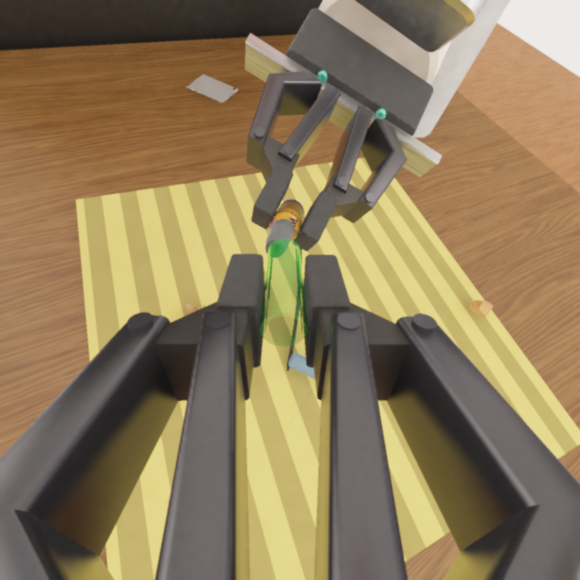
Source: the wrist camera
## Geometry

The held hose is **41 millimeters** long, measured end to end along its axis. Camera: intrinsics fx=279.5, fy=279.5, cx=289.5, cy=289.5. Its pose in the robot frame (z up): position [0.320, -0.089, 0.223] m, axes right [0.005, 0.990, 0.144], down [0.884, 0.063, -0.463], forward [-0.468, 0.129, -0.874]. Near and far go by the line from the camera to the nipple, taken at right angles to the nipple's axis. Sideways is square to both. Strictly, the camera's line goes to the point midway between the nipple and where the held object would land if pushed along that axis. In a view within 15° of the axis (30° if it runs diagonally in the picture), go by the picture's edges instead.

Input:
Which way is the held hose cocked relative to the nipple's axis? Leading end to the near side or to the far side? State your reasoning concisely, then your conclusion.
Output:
Leading end at [284, 252]
30 mm back along its center line: [283, 303]
If it were straight, that would be at [271, 289]
The difference has a component of 8.8 px to the far side
At about 3.07 px/mm, that's 8.8 / 3.07 = 2.9 mm
Its tail end leans asin(2.9 / 30) = 6° that way, so its leading end points to the near side
Answer: near side

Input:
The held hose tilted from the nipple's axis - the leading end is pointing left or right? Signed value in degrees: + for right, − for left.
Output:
-9

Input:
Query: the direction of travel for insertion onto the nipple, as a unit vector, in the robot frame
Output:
[-0.82, 0.19, -0.54]

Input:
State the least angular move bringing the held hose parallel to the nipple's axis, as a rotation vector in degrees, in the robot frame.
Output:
[3, -8, -7]

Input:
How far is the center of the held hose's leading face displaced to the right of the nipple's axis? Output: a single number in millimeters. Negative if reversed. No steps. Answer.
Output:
+3.9

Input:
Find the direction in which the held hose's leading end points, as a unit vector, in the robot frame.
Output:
[-0.90, 0.05, -0.43]

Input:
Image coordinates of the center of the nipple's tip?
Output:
[274, 249]

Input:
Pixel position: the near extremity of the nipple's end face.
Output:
[277, 240]

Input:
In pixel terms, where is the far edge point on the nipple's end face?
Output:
[271, 257]

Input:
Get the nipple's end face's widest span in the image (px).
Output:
19 px

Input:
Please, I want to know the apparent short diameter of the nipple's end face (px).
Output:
18 px

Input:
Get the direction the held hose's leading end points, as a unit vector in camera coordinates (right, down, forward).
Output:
[-0.01, -0.59, 0.81]

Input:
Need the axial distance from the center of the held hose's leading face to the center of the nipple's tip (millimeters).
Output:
2.4 mm

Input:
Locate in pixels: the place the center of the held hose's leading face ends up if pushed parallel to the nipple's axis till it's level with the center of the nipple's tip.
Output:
[285, 250]
